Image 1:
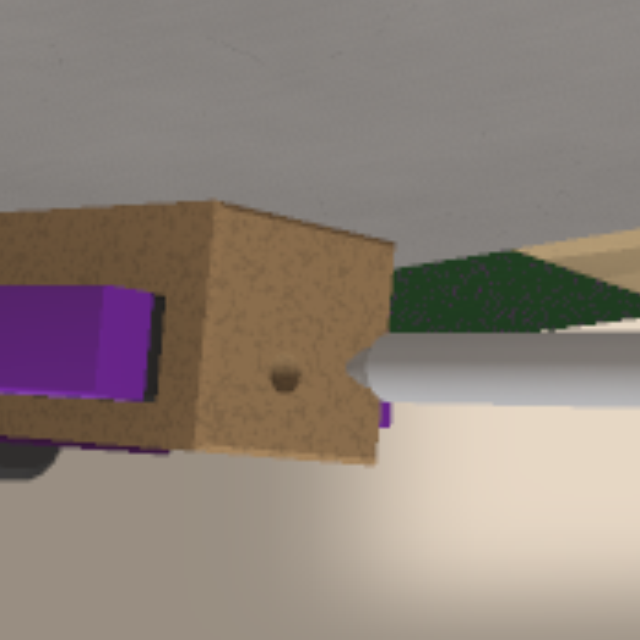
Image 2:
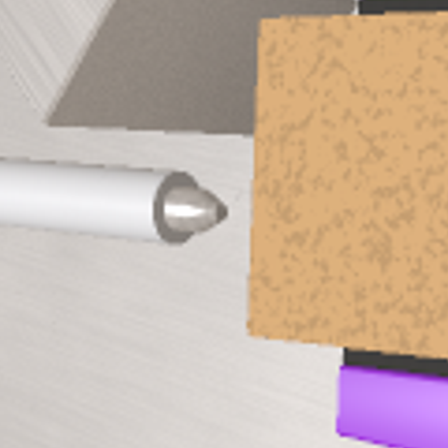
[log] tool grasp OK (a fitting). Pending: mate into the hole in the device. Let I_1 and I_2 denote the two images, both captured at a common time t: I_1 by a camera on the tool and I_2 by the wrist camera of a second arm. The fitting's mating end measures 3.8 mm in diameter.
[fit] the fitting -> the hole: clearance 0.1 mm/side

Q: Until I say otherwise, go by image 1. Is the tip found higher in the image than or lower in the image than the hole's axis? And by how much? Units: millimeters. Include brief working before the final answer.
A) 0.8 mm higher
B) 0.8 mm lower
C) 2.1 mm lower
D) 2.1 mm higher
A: Tip at [351, 367], hole at [285, 373]
Gap along the axis ≈ 9.8 mm
Pushed straight in, it lands at [280, 365]
Its miss has a component of 8.0 px toward the top of the picture
Scale that way ≈ 10.24 px/mm
Offset = 8.0 / 10.24 = 0.8 mm
Answer: A

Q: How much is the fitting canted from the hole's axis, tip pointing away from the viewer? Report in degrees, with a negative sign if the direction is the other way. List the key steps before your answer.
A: Tip at [351, 367]
30 mm back along its center line: [615, 369]
If it were straight, that would be at [608, 376]
The difference has a component of 6.6 px away from the viewer
At about 7.21 px/mm, that's 6.6 / 7.21 = 0.9 mm
Its tail end leans asin(0.9 / 30) = 2° that way, so its tip points toward the viewer
Answer: -2

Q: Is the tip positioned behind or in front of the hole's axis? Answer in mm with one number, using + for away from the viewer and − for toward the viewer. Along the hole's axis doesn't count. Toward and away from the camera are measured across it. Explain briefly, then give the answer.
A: Image 1: tip at [351, 367], hole at [285, 373]
Image 2: tip at [221, 212], hole at [310, 208]
Let g be the gap along the axis, d the offset away from image 1's camera, and s the offset downward in image 1
s ≈ -0.8 mm
In image 1 it looks 6.1 mm out along the axis: 0.67 g + 0.74 d = 6.1
In image 2 it looks 0.7 mm across the axis (down is positive): -1.0 d - 0.06 s = 0.7
Solving: g = 9.8 mm, d = -0.7 mm
Answer: -0.7
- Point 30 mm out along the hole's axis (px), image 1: [522, 382]
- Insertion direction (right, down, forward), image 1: [-0.80, -0.05, 0.60]
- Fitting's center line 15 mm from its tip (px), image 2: [94, 200]
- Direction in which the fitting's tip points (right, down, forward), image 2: [0.76, 0.10, -0.64]
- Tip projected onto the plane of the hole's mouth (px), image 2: [315, 217]

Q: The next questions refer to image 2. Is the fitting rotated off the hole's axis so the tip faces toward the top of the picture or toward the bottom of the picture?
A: Down

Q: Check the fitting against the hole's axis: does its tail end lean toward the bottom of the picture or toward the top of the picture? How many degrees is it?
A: Up, 2°
